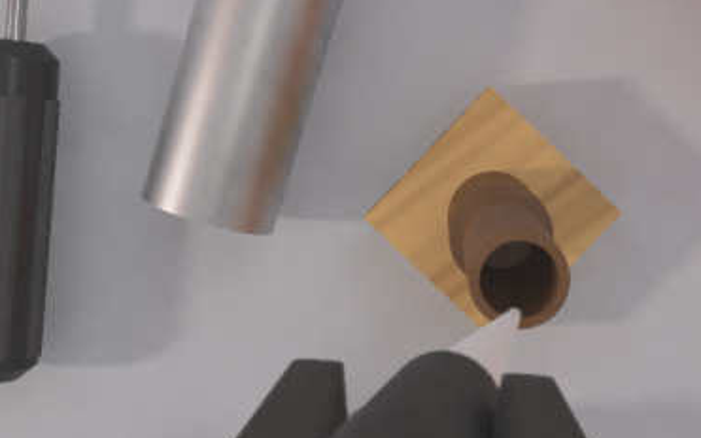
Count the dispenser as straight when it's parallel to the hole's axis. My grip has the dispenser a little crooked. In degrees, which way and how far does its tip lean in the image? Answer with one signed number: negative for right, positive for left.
-11°

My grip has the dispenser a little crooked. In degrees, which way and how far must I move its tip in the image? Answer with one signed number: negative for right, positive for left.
11°

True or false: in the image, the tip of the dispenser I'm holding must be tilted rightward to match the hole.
False

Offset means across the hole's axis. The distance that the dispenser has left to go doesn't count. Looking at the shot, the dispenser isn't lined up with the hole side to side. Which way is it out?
Left

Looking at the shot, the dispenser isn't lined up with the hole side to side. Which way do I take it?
Right

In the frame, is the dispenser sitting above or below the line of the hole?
Below

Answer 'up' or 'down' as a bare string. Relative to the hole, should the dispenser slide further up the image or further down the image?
up

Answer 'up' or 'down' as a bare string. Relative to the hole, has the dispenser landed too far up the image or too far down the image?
down
